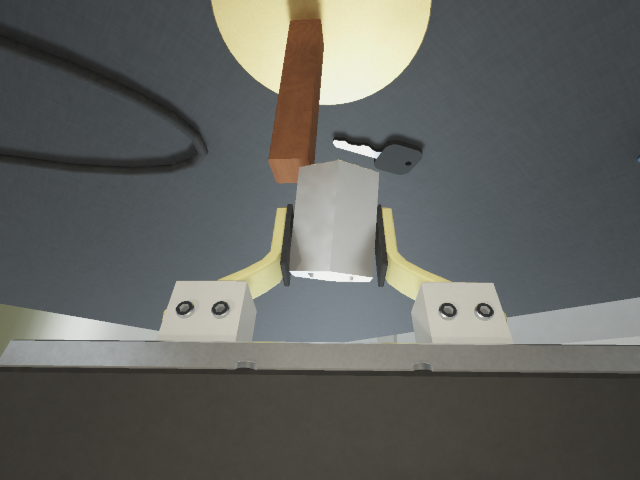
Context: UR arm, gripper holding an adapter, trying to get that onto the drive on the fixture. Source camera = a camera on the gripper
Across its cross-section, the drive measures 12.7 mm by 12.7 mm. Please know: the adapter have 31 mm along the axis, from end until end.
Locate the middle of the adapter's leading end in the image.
(339, 177)
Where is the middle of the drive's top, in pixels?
(291, 171)
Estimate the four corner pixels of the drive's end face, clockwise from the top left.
(267, 159), (307, 158), (313, 182), (276, 183)
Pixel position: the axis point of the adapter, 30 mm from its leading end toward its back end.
(331, 273)
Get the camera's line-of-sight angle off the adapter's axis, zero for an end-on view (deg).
68°
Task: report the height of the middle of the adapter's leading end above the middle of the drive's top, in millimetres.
3.8 mm
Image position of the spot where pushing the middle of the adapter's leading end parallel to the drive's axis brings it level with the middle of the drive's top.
(339, 167)
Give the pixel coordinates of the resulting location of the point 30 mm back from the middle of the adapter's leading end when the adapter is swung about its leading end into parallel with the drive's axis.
(335, 267)
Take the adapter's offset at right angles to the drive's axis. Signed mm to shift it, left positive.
15.3 mm
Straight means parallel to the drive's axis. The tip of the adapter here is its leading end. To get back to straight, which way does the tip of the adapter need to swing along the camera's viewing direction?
Away from the camera
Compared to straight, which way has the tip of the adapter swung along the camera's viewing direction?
Toward the camera
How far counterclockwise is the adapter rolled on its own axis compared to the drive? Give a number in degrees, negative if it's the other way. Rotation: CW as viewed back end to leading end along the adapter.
-4
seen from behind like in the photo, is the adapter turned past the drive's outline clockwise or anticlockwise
clockwise
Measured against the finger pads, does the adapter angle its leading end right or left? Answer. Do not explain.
right
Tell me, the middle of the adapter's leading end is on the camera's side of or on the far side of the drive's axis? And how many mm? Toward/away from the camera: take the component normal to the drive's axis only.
camera's side, 4.3 mm
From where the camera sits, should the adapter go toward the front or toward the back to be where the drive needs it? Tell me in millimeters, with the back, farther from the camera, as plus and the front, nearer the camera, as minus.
+4.3 mm
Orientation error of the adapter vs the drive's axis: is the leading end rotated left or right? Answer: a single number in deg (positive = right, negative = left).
1
